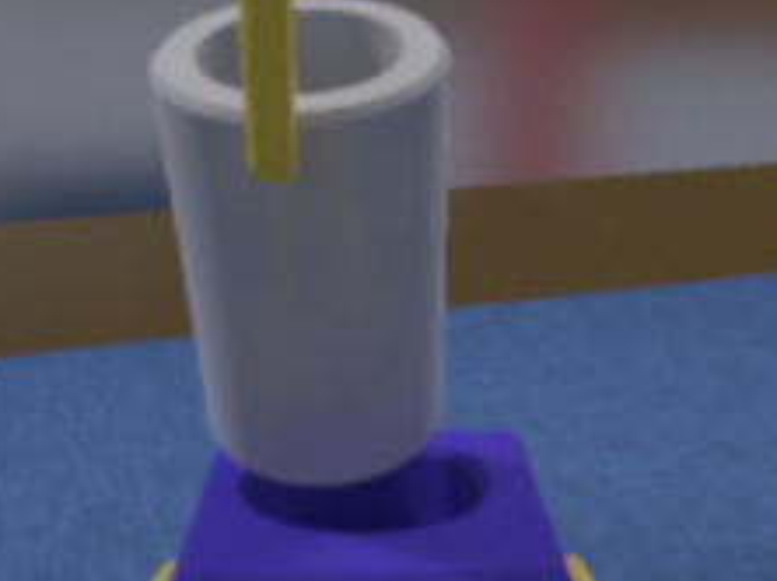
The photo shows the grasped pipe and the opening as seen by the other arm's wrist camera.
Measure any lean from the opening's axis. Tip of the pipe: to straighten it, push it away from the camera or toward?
Toward
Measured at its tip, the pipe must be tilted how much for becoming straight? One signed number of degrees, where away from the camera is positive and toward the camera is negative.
-22°
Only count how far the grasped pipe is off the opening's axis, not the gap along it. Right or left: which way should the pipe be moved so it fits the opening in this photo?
right
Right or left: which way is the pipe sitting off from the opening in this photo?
left
